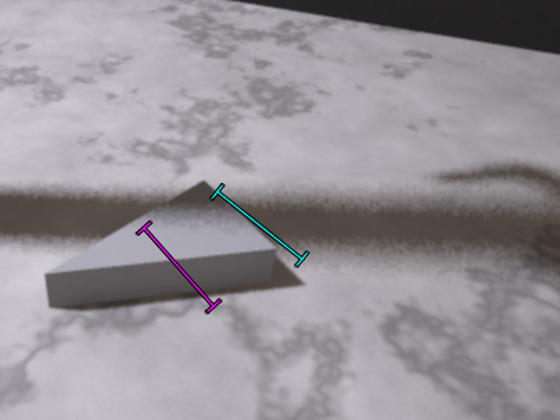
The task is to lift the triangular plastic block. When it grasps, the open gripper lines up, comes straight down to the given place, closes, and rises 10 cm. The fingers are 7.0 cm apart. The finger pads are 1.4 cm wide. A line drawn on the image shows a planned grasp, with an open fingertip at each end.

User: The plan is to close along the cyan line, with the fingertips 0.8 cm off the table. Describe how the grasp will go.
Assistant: The fingers miss it, and close on air.
